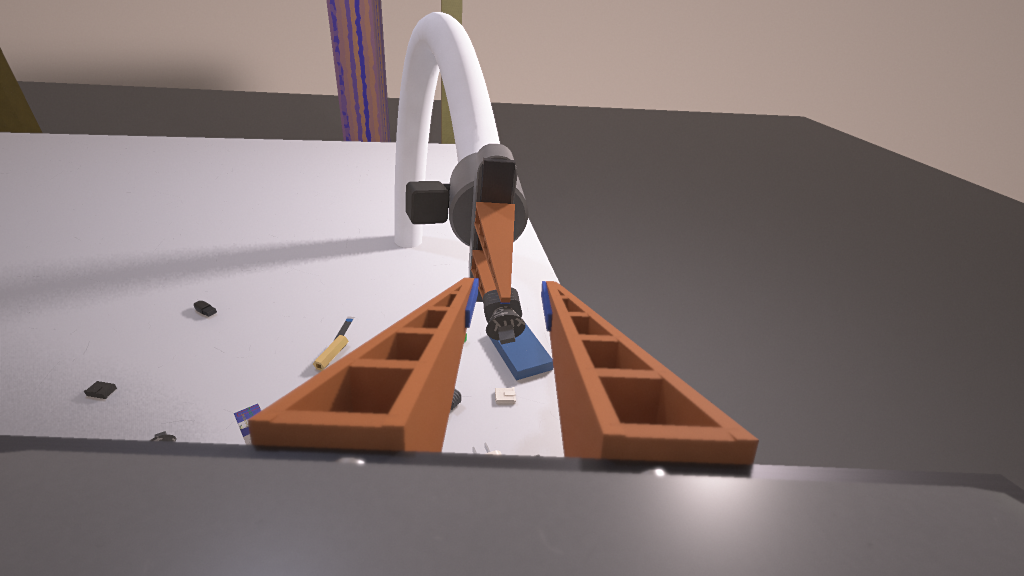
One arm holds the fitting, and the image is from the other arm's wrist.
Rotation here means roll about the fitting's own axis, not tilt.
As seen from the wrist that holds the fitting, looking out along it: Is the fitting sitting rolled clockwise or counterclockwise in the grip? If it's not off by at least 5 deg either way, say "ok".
clockwise
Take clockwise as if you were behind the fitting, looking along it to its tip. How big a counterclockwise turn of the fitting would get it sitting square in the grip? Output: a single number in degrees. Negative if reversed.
17
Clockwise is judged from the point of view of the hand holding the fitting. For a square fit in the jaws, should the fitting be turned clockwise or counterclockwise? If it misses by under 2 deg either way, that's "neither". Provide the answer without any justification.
counterclockwise
